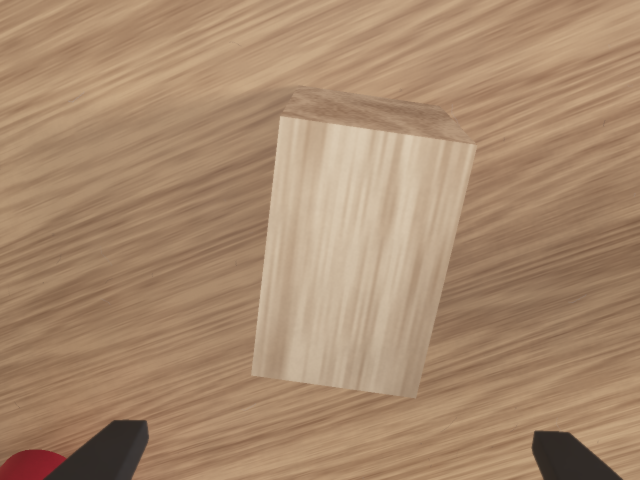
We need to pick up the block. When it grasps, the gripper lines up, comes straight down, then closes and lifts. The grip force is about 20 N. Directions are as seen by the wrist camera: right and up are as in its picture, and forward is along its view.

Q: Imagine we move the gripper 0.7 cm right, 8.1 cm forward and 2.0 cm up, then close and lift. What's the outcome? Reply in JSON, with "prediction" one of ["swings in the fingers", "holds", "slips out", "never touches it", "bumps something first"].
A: {"prediction": "never touches it"}

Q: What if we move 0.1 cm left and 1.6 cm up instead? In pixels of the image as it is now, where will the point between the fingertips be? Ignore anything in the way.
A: (333, 336)

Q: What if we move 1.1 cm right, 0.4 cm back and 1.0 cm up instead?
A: (408, 383)
